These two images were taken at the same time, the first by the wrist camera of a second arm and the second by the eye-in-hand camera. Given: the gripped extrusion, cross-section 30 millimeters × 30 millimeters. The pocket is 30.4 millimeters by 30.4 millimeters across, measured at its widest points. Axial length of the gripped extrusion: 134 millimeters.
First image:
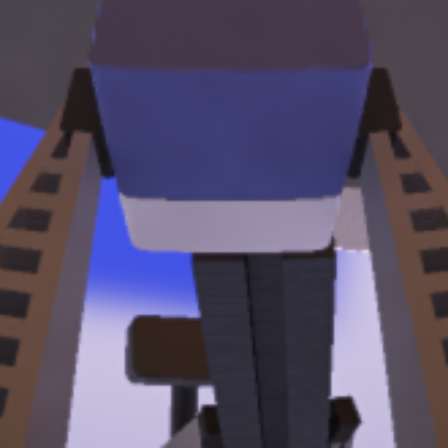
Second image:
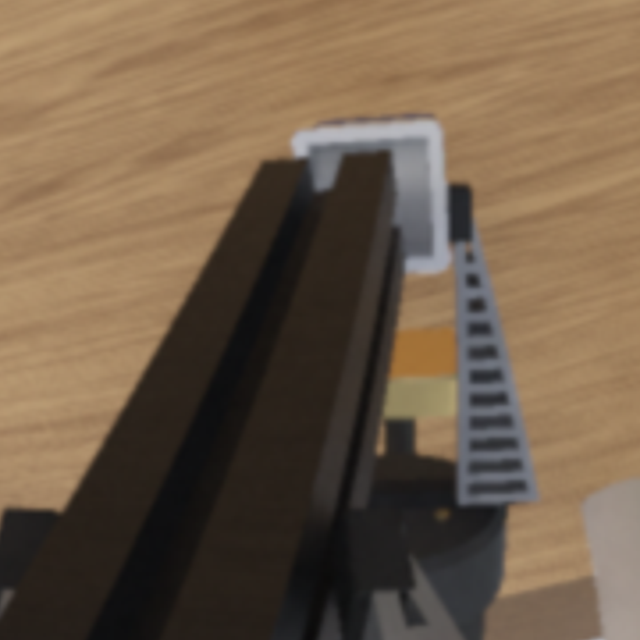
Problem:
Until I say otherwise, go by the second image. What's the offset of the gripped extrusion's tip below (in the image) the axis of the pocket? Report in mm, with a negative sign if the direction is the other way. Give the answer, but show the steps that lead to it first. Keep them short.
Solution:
Tip at (335, 214), pocket at (371, 201)
Gap along the axis ≈ 17.5 mm
Pushed straight in, it lands at (342, 204)
Its miss has a component of 3.9 px toward the bottom of the picture
Scale that way ≈ 3.95 px/mm
Offset = 3.9 / 3.95 = 1.0 mm
Final answer: 1.0

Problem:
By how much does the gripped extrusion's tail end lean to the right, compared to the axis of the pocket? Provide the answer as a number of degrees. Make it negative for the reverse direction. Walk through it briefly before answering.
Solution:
Tip at (335, 214)
50 mm back along its center line: (296, 334)
If it were straight, that would be at (308, 257)
The difference has a component of 11.1 px to the left
At about 5.55 px/mm, that's 11.1 / 5.55 = 2.0 mm
Its tail end leans asin(2.0 / 50) = 2° that way, so its tip points to the right
Final answer: -2

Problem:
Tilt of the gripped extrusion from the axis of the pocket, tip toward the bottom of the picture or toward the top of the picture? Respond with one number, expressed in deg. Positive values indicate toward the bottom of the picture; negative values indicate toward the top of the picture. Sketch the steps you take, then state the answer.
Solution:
Tip at (335, 214)
50 mm back along its center line: (296, 334)
If it were straight, that would be at (308, 257)
The difference has a component of 81.1 px toward the bottom of the picture
At about 5.41 px/mm, that's 81.1 / 5.41 = 15.0 mm
Its tail end leans asin(15.0 / 50) = 17° that way, so its tip points toward the top of the picture
Final answer: -17

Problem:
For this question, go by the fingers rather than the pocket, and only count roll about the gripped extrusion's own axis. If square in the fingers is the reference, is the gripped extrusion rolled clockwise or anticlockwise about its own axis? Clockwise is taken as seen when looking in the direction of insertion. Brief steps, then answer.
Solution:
Across its tip, its midline runs from (273, 218) to (399, 209)
Square in the fingers, that would run from (272, 207) to (399, 221)
So it's rolled about 12° anticlockwise
Final answer: Anticlockwise

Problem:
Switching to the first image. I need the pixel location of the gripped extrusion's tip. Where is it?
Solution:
(264, 213)

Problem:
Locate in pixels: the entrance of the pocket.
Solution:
(230, 173)

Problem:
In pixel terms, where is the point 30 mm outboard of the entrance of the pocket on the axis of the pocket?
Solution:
(230, 236)

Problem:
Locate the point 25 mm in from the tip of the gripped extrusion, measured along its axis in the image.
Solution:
(268, 281)

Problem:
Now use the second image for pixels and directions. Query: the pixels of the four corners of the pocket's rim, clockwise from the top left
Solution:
(306, 144), (427, 136), (434, 257), (315, 263)

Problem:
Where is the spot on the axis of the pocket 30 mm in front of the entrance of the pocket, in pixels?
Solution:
(363, 219)

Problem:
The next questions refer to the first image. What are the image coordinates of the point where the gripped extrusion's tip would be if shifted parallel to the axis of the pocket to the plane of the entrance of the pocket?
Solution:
(267, 174)

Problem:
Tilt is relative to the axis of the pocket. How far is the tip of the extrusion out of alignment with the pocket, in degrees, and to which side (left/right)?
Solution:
5 degrees, left

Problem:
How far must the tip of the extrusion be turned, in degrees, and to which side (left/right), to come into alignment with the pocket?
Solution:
5 degrees, right
